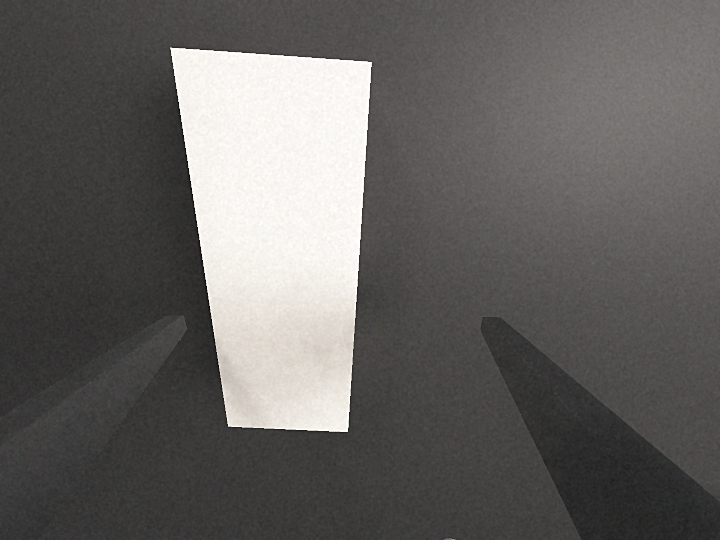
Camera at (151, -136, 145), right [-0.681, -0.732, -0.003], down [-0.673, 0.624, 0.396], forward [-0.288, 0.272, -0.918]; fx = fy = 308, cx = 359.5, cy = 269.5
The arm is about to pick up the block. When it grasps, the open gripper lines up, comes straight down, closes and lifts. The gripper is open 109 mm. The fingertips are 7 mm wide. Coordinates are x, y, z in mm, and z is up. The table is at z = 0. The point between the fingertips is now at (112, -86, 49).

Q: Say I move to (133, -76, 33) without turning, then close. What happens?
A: It's held firmly, and lifts cleanly.

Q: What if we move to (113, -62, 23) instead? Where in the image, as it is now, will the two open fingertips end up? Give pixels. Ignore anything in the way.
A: (183, 320) and (417, 321)

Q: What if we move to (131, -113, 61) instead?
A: (164, 251) and (539, 253)

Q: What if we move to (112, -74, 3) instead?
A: (218, 286) and (430, 287)

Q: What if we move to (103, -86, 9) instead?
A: (243, 290) and (463, 290)

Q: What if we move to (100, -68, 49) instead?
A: (185, 367) and (461, 368)

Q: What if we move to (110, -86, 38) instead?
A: (203, 310) and (474, 311)
